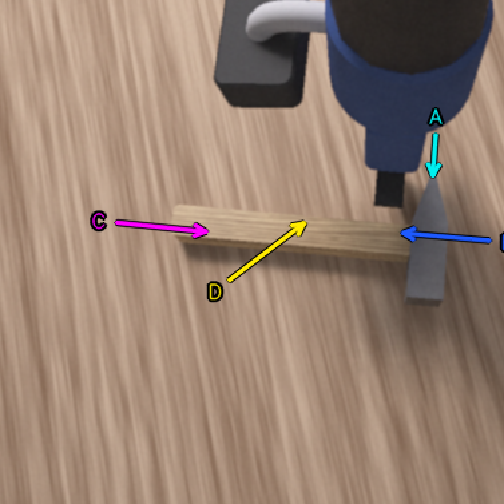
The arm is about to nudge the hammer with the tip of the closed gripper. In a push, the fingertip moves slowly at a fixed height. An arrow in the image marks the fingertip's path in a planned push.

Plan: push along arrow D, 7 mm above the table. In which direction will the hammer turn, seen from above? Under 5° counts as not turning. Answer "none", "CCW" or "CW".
CW

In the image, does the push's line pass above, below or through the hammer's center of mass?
Above it

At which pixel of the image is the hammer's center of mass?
[412, 247]
